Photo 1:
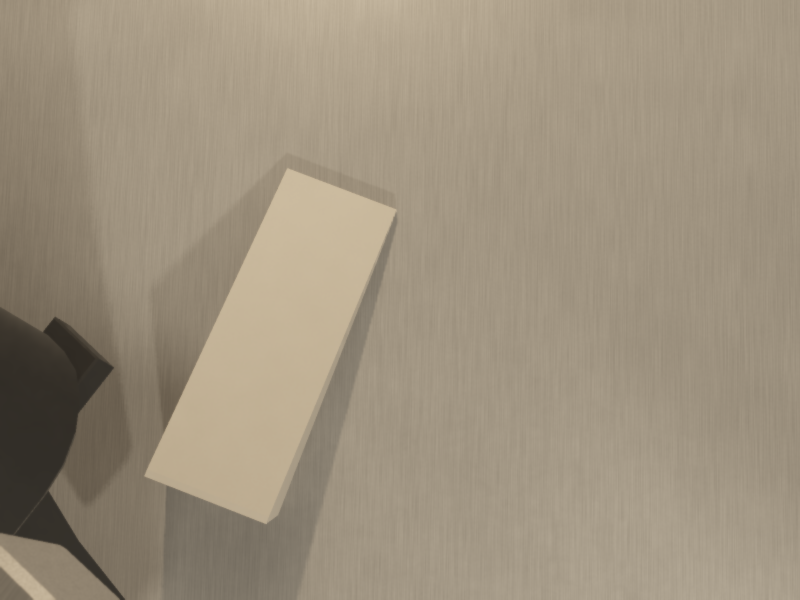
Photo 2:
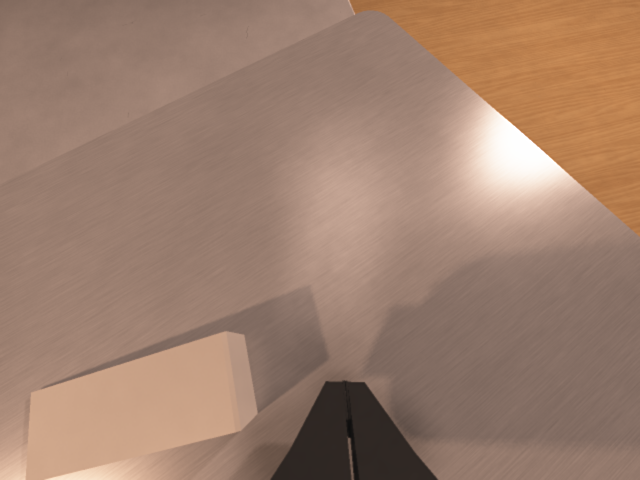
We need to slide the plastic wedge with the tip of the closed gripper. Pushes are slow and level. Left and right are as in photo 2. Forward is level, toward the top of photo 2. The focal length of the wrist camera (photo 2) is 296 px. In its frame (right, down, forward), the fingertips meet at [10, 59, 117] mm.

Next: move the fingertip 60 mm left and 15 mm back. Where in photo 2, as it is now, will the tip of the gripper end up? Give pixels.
[186, 432]

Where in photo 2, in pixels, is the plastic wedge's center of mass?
[164, 397]

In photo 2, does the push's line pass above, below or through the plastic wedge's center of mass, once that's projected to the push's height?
Below it

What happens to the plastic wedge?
It slides, and turns clockwise by about 25° (seen from above).

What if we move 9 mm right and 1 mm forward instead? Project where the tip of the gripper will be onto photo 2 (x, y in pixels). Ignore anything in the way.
[366, 387]

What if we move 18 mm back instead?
[345, 441]

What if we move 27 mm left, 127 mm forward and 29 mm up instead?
[281, 83]

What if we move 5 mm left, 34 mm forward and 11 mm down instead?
[328, 304]

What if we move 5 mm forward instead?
[344, 376]
